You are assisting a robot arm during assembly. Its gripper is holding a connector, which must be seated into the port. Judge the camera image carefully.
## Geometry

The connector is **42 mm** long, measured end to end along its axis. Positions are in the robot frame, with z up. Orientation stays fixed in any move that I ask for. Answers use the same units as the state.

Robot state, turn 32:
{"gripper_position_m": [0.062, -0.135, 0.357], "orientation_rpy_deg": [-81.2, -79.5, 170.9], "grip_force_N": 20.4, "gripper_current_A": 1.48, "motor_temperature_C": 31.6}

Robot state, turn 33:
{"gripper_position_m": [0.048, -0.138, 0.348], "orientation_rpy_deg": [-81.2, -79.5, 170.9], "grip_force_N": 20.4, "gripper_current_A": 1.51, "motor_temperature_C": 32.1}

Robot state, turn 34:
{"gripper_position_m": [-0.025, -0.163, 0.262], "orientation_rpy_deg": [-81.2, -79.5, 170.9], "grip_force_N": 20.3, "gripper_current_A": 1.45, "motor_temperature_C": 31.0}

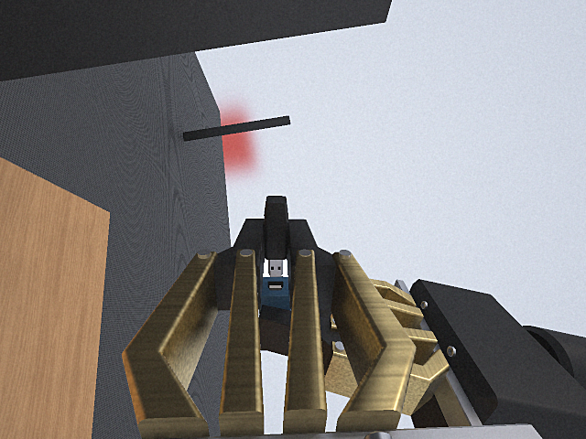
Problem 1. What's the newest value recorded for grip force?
20.3 N

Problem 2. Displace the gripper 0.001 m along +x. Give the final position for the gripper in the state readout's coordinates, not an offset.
[-0.024, -0.163, 0.262]
